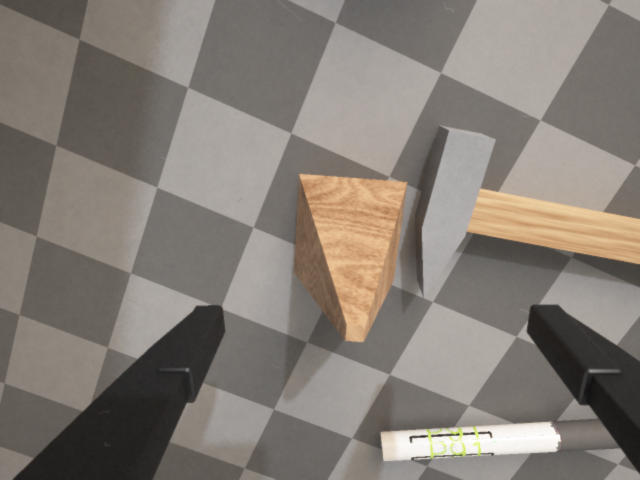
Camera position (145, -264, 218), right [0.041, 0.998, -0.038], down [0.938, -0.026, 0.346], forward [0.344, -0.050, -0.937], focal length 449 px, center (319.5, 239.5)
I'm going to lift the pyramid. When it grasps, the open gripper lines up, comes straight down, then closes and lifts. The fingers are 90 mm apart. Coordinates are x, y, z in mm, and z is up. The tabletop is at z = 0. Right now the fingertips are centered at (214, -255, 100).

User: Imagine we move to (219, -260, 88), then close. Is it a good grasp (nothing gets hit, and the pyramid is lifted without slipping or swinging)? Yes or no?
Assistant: Yes

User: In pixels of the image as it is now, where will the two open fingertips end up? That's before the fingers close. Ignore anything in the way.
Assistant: (218, 312) and (493, 311)

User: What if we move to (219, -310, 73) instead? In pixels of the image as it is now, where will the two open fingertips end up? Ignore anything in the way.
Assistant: (96, 295) and (340, 294)

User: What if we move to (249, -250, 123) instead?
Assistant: (236, 469) and (564, 474)
